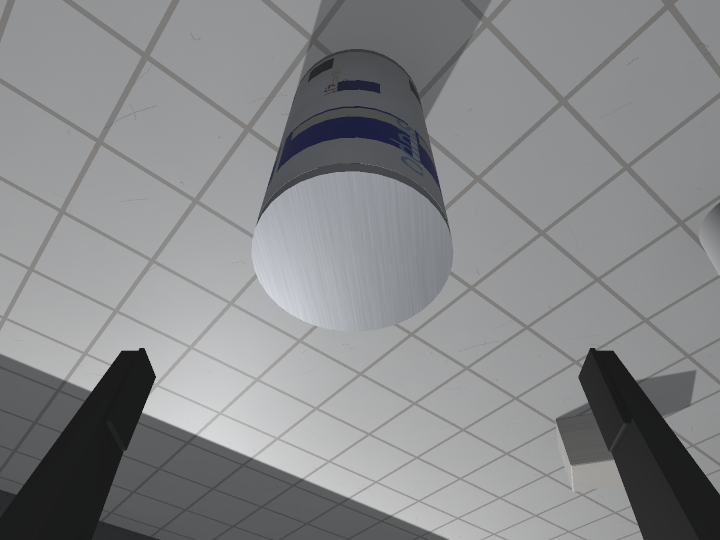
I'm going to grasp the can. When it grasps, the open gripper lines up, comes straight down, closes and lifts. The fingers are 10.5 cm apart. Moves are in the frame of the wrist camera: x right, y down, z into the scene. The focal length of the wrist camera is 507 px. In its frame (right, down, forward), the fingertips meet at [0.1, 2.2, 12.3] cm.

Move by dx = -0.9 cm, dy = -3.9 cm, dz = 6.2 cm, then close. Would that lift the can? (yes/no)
yes

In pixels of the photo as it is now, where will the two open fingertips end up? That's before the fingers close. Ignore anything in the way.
[196, 224] and [484, 223]

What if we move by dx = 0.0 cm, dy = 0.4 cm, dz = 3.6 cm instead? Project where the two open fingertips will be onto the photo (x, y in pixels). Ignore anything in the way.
[198, 354] and [532, 354]

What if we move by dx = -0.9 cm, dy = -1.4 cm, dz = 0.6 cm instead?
[124, 305] and [537, 304]

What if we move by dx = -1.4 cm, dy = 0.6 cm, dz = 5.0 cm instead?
[169, 352] and [476, 352]
